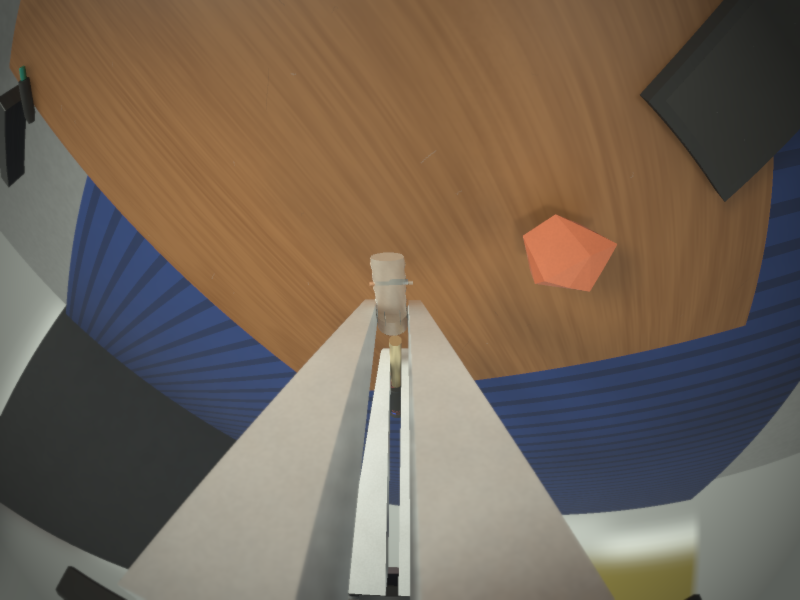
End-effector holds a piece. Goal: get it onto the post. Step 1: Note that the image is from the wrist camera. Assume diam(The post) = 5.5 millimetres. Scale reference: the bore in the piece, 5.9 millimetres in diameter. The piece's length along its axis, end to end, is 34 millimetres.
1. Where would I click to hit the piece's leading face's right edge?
[408, 322]

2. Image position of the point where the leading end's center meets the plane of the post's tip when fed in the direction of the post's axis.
[393, 347]

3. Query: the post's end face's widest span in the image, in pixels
13 px

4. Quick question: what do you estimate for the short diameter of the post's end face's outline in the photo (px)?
11 px

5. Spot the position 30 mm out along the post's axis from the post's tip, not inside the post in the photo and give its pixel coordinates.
[394, 297]

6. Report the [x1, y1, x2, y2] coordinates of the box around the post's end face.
[388, 335, 401, 346]

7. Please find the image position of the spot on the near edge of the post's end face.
[395, 346]

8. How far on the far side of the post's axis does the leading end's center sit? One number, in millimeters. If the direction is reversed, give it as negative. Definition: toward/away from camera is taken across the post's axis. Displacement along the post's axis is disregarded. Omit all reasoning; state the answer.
-3.5

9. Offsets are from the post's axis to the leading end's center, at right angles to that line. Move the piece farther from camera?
Yes

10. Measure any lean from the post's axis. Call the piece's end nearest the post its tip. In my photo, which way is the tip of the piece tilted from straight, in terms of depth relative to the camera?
Toward the camera

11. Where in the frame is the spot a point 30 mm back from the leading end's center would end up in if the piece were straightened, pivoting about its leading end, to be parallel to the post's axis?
[391, 268]

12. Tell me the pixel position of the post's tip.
[395, 340]

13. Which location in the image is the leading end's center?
[393, 323]

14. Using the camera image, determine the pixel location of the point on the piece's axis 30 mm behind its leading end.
[387, 265]

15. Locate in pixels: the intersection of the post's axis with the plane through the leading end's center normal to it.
[394, 315]
